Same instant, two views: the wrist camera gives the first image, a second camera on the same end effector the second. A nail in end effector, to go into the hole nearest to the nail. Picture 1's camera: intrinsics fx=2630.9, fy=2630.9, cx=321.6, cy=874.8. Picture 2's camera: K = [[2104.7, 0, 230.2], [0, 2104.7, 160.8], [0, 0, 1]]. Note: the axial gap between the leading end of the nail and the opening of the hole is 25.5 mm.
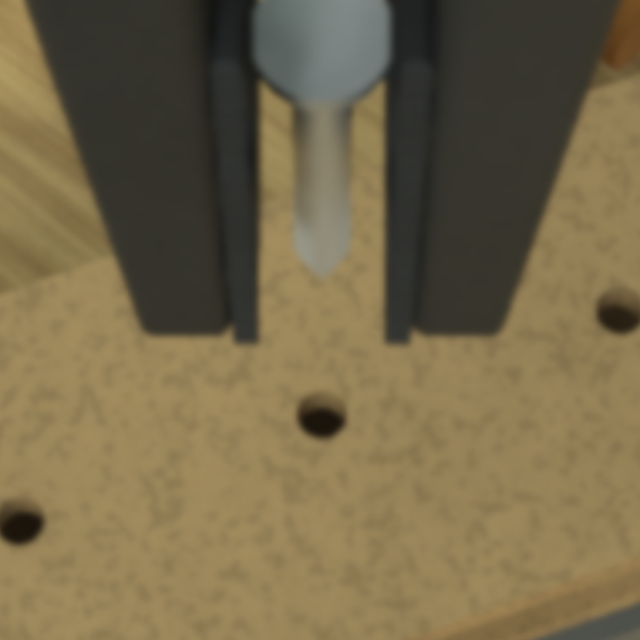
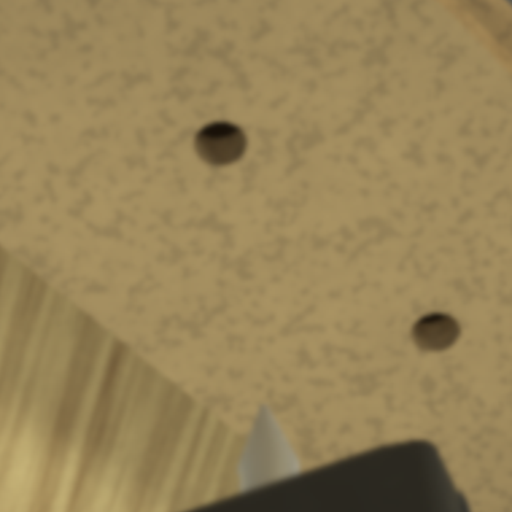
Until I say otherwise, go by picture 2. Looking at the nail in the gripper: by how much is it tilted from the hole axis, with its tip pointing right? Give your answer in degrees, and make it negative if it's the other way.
0
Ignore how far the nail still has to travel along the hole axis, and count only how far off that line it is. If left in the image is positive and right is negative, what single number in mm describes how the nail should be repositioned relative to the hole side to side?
+1.1 mm
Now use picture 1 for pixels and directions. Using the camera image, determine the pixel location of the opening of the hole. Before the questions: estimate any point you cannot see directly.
[322, 415]
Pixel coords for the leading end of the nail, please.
[322, 276]
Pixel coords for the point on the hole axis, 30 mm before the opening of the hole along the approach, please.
[321, 222]
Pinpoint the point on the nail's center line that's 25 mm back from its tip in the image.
[322, 60]
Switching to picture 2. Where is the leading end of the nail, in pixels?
[263, 407]
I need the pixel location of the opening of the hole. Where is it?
[220, 143]
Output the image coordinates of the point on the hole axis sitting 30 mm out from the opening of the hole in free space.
[246, 473]
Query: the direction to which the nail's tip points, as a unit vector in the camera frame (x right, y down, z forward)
[-0.05, -0.56, 0.83]
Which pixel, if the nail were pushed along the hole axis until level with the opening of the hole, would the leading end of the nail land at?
[238, 136]
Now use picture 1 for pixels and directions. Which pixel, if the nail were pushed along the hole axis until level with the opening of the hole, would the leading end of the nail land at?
[322, 432]
